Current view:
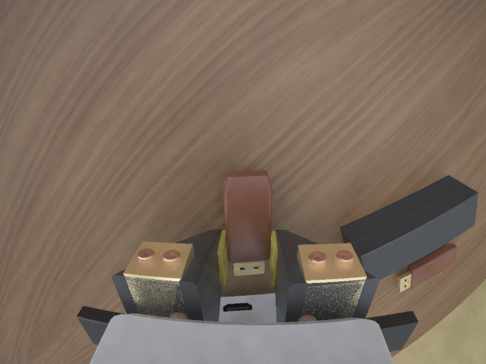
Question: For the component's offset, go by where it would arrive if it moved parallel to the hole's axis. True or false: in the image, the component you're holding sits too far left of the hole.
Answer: False
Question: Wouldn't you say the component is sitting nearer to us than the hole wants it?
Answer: No
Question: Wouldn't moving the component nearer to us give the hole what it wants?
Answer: Yes
